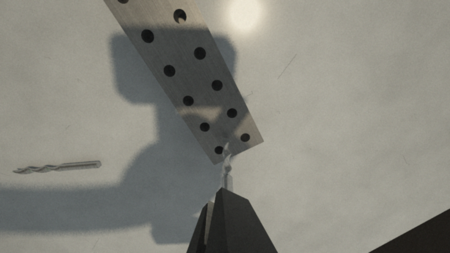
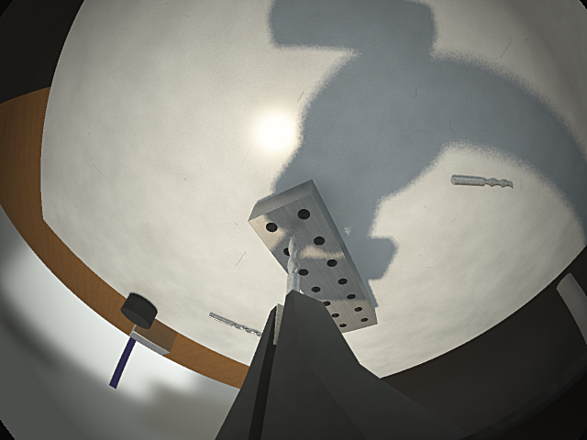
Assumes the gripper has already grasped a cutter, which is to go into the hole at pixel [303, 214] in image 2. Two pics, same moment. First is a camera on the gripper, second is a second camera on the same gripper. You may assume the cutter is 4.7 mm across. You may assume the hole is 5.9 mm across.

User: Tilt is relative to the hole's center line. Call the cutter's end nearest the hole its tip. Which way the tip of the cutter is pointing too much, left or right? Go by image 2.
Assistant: It points too much to the left.
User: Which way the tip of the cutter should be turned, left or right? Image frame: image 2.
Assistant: It should be turned to the right.
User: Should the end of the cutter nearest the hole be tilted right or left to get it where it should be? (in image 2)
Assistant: right
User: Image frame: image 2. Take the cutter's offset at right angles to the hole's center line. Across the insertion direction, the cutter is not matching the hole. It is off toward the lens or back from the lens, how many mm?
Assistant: Back from the lens, 8.8 mm.
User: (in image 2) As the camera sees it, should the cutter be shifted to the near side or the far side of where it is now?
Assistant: the near side
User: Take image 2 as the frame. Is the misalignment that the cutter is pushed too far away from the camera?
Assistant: Yes
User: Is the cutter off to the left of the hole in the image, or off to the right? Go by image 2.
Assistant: It's off to the left.
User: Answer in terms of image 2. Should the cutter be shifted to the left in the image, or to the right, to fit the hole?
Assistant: It should be shifted to the right.
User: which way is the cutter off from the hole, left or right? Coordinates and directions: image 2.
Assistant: left
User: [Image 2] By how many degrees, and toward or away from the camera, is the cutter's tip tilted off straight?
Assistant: 5 degrees, away from the camera.
